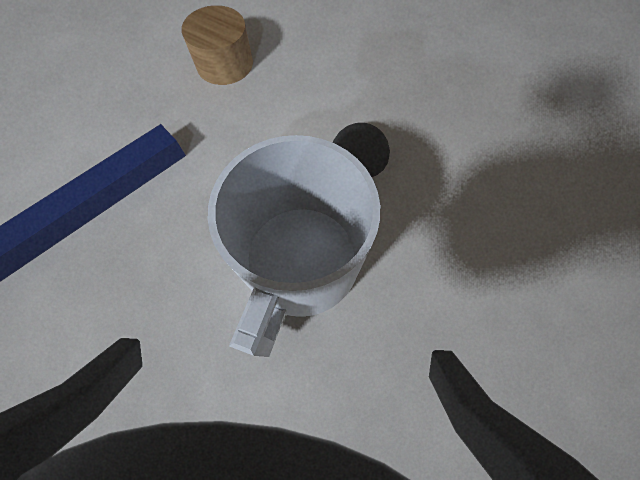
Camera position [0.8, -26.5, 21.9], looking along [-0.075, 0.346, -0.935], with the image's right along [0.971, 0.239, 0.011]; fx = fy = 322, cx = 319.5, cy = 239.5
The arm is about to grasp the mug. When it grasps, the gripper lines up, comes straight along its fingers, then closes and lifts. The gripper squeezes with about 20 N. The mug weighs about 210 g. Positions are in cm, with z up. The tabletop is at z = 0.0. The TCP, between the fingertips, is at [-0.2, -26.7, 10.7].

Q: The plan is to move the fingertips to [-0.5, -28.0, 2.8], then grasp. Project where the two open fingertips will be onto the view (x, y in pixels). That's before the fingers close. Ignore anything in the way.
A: [201, 379] and [374, 386]

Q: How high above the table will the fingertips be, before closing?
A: 2.8 cm

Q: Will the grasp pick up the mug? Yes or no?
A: No
